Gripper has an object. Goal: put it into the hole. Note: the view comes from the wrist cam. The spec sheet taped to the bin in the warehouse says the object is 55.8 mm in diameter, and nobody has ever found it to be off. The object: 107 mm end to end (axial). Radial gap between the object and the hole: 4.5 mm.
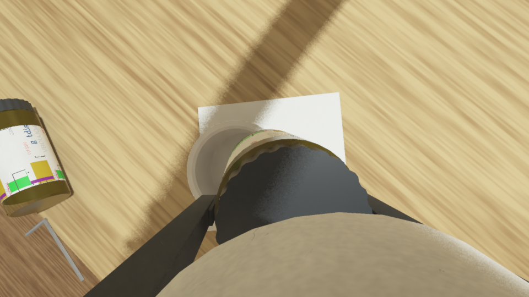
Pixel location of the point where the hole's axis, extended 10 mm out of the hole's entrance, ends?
(231, 170)
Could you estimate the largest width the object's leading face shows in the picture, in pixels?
78
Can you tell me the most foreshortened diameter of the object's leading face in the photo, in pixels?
77
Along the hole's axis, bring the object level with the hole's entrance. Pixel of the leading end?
(274, 169)
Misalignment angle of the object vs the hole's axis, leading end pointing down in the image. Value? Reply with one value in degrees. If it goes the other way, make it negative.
-7.6
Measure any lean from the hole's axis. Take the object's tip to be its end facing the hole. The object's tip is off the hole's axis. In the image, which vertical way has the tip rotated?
Up
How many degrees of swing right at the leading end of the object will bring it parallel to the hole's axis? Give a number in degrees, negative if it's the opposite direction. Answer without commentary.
11.6
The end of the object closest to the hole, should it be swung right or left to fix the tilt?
It should be swung right.
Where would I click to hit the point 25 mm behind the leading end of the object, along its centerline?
(273, 178)
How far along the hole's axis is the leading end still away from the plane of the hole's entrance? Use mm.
Hard to tell from nearly end-on: probably 28 to 54 mm. A side view would settle it.
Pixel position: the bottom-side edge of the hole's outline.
(234, 212)
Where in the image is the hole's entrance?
(234, 170)
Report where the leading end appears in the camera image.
(269, 171)
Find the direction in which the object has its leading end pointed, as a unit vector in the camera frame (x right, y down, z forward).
[-0.06, -0.10, 0.99]
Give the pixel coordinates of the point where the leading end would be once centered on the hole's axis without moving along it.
(224, 171)
